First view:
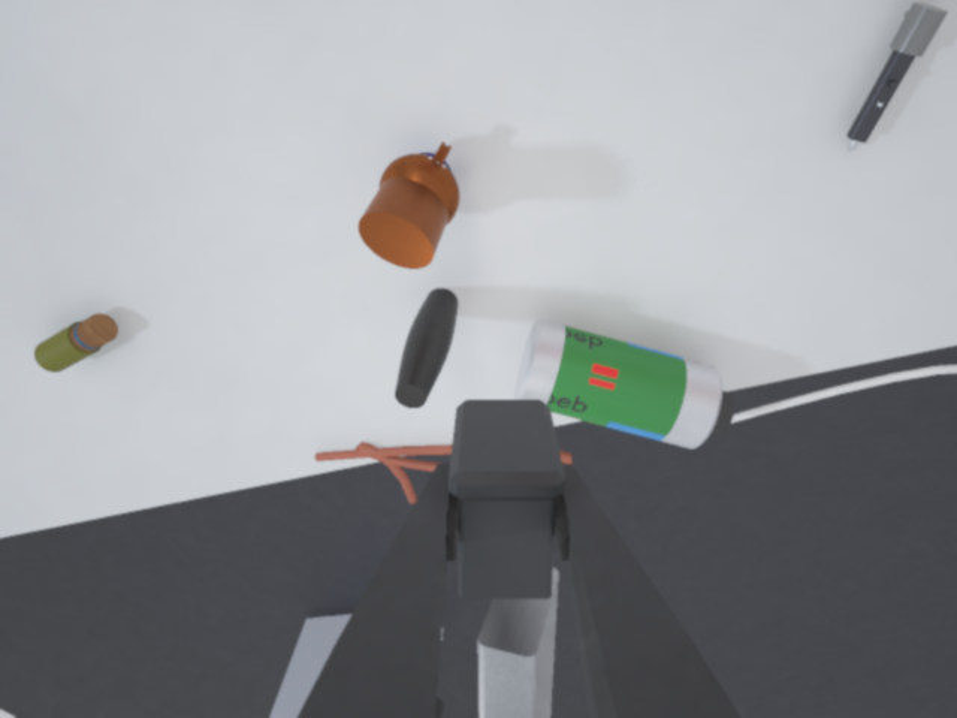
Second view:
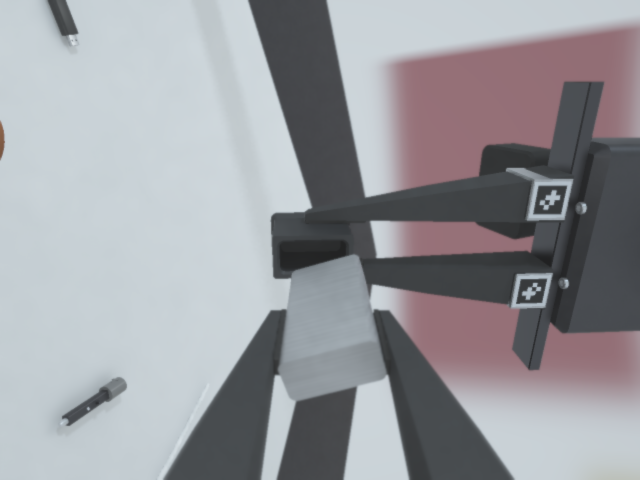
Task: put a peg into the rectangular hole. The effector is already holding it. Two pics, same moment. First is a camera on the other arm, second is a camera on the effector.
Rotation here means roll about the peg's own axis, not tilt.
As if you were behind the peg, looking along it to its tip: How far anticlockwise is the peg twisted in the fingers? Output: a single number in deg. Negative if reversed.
17
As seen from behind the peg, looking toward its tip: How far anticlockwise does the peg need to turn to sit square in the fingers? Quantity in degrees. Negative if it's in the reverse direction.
-17
